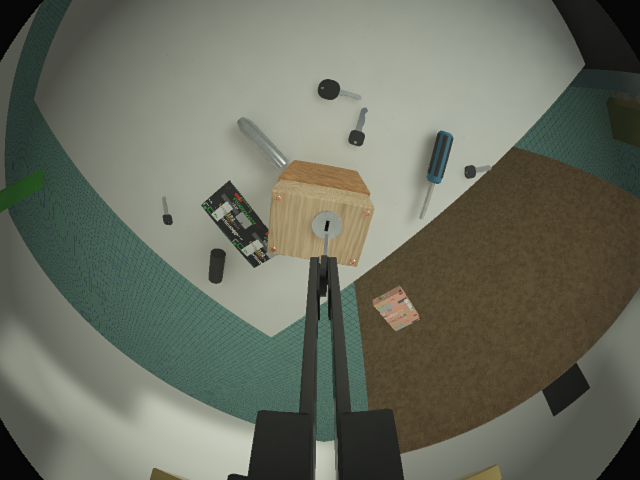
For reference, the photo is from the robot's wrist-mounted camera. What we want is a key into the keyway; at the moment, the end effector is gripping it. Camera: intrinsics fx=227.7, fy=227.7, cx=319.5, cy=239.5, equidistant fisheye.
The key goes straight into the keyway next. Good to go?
Not yet. Tilt the key's tail end 2 degrees to the right and 2 degrees nearer to the camera, pivoting on its tip. Twist it 11 degrees clockwise, as seen from its tail end. Shift the key 1 mm further from the camera. Then slide it straight in.
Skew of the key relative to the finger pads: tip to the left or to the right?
right
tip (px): (327, 237)
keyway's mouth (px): (327, 226)
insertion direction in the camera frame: [0.03, -0.48, 0.88]
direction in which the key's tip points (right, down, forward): [0.07, -0.51, 0.86]
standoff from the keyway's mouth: 20 mm
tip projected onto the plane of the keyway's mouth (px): (327, 224)
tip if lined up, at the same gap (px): (326, 238)
